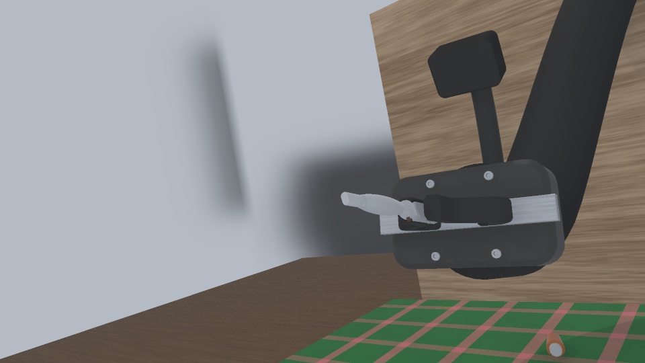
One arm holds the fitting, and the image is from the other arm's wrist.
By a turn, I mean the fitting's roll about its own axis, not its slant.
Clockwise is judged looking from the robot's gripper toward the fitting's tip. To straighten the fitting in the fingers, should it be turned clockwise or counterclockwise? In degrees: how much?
17 degrees counterclockwise

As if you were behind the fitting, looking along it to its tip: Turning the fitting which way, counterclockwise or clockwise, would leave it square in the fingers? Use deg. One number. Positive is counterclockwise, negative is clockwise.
17

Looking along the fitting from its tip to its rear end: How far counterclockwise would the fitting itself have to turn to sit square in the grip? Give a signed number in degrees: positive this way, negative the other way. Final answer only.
-17
